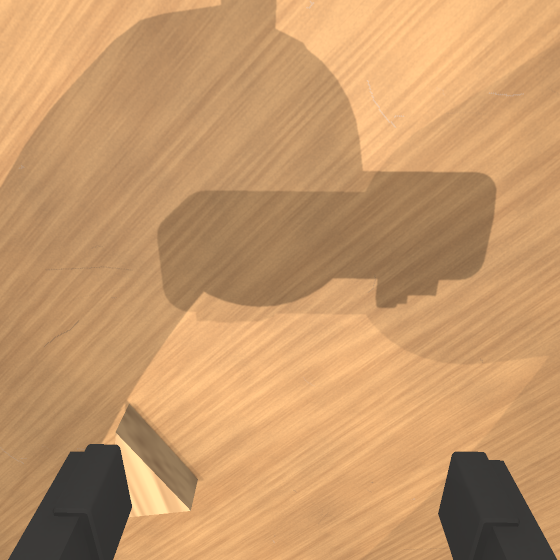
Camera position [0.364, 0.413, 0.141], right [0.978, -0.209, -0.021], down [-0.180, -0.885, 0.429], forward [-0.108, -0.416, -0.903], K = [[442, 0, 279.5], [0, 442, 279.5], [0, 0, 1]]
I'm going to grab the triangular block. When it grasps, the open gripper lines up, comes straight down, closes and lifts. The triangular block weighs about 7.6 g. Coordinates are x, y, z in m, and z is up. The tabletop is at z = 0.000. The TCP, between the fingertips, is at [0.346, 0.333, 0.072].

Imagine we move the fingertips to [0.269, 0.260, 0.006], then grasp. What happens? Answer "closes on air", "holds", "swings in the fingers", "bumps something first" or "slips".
holds

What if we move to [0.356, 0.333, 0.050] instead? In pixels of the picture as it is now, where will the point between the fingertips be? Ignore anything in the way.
[322, 405]

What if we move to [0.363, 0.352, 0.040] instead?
[332, 320]

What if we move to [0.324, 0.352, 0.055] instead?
[181, 379]
